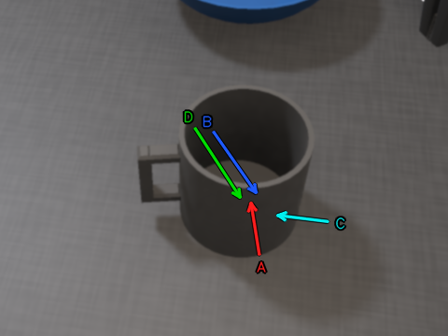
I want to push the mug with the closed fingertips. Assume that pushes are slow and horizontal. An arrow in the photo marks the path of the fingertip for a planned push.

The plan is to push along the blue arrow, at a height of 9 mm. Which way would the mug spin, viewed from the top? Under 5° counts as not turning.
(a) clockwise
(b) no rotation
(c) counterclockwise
a
